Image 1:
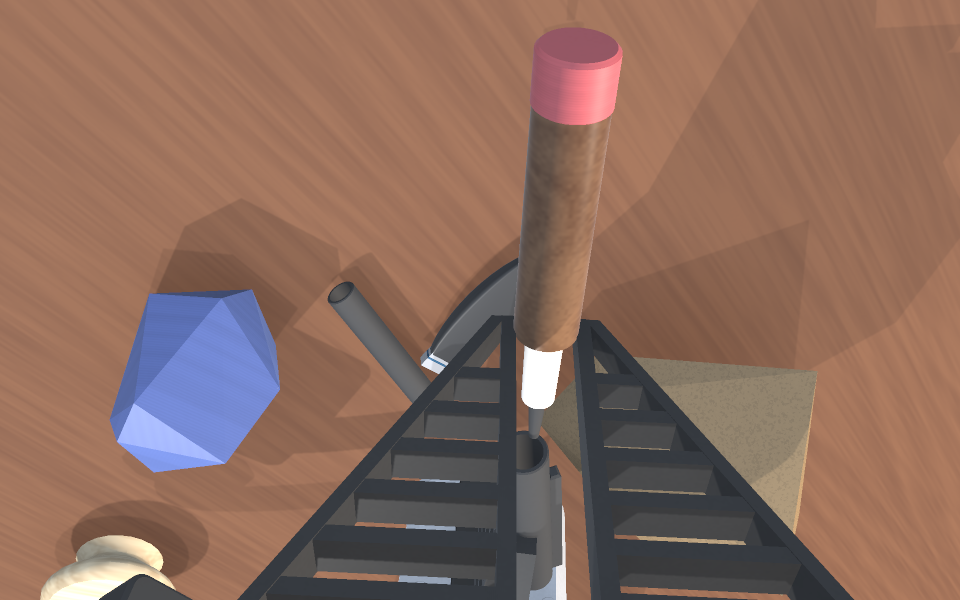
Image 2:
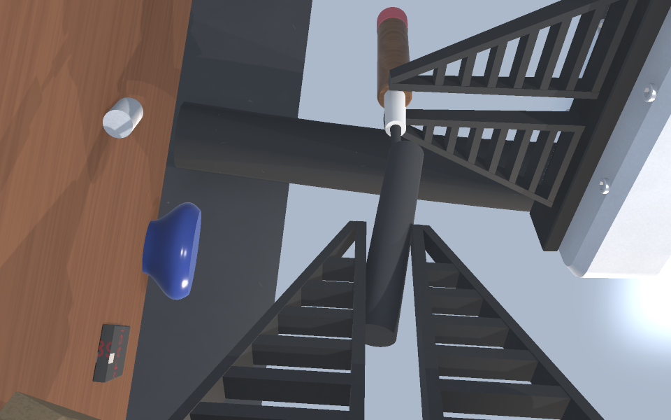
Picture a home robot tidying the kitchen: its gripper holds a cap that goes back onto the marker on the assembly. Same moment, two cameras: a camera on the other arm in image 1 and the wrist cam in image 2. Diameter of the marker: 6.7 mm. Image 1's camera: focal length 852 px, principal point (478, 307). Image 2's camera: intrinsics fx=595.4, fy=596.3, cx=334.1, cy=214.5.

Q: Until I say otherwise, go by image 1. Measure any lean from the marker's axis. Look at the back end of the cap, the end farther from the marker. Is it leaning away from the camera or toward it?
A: Away
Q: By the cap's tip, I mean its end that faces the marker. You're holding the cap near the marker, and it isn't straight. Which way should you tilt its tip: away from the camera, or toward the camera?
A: away
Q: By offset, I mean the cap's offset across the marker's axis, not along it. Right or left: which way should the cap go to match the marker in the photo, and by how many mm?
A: Right, 1.5 mm
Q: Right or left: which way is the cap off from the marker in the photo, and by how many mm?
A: Left, 1.5 mm
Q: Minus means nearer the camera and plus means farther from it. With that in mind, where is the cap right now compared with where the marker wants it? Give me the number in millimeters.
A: -2.7 mm
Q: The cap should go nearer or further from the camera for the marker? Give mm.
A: Further, 2.7 mm.
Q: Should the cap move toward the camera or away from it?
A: away
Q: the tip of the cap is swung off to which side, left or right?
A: left
